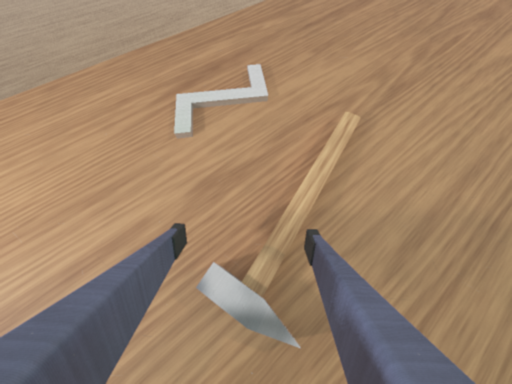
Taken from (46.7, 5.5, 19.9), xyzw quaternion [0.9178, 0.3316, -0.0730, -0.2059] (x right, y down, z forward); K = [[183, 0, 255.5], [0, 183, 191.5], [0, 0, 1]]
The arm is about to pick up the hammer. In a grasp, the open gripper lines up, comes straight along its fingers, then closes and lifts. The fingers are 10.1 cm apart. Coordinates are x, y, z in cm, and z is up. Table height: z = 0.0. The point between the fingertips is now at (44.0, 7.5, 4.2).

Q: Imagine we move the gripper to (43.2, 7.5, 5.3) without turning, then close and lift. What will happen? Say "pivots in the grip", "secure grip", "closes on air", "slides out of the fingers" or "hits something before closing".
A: closes on air
